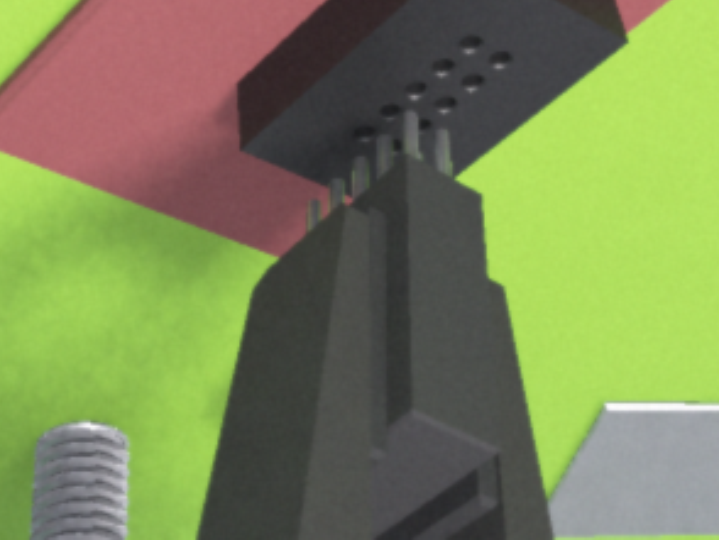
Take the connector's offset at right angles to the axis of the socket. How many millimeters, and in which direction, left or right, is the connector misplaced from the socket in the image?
5.7 mm, left
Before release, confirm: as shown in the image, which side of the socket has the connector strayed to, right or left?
Left
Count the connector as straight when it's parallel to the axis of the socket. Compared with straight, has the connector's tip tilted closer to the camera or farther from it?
Farther from the camera.
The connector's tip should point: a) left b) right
a
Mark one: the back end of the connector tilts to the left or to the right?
left
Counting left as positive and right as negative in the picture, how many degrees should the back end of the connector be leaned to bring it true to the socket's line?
-6°
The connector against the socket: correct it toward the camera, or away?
toward the camera
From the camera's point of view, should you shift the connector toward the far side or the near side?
The near side
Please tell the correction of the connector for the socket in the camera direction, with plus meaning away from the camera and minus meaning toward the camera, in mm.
-6.4 mm
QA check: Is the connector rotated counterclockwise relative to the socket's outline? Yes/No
Yes
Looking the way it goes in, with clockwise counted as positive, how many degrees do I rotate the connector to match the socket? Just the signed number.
+3
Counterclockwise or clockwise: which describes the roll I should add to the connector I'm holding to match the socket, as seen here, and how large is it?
Clockwise, 3°.
